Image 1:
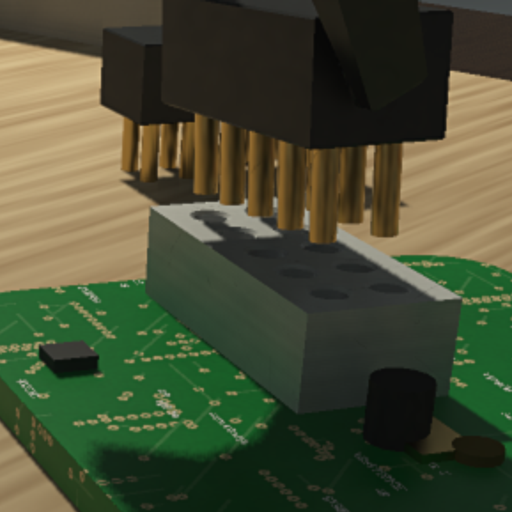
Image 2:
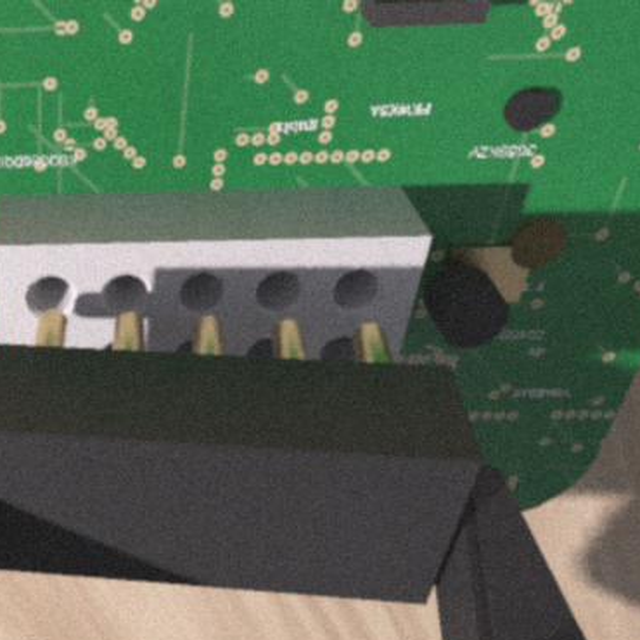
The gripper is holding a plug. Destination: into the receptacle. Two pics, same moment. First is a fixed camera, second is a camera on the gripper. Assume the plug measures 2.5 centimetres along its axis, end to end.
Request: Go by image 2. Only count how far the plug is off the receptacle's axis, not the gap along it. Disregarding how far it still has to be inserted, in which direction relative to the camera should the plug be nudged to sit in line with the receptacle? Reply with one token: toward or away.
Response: toward
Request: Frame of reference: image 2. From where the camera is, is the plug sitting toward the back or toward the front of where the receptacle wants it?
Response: back
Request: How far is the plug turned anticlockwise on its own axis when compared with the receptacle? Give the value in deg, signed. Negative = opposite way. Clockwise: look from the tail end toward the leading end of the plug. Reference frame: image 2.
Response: -1
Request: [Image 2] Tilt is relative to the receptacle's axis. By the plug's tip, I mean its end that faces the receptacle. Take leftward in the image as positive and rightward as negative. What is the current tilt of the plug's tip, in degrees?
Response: -5°
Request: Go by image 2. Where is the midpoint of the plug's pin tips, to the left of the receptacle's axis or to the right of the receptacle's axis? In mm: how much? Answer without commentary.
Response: 0.3 mm left
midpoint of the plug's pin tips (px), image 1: (289, 212)
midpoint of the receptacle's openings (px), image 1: (294, 248)
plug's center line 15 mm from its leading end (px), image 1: (293, 88)
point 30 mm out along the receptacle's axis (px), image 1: (318, 2)
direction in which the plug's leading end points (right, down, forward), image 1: [0.01, 0.94, 0.35]
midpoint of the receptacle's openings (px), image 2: (198, 327)
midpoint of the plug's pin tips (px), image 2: (202, 361)
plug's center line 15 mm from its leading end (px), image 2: (206, 449)
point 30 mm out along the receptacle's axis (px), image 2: (238, 509)
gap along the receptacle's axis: 4.8 mm
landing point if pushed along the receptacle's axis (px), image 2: (197, 337)
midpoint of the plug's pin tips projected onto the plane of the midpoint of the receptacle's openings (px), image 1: (285, 249)
